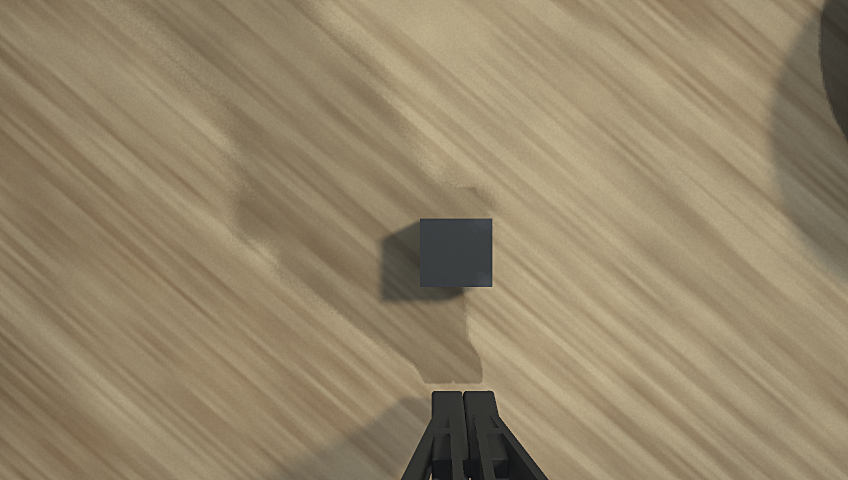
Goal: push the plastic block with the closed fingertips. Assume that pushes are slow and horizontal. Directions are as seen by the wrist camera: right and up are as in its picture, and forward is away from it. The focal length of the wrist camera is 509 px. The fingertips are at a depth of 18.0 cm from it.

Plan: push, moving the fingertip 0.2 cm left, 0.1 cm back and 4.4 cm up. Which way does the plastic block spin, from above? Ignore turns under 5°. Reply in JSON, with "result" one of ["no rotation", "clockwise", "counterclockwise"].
{"result": "no rotation"}
